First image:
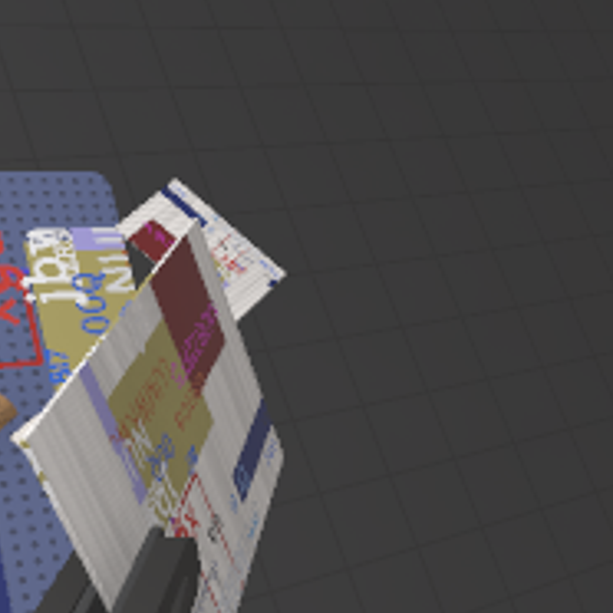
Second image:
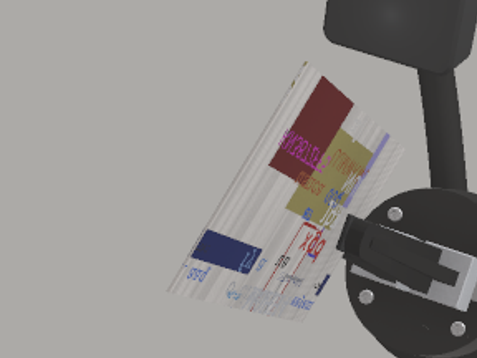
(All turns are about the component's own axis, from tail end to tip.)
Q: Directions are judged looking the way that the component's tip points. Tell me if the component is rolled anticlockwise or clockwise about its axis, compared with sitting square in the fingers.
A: Anticlockwise
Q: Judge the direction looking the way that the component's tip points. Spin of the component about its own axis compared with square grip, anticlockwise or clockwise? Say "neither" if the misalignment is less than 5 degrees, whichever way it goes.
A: Anticlockwise
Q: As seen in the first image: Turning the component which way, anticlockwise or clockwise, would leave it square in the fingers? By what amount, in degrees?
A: 12.3 degrees clockwise
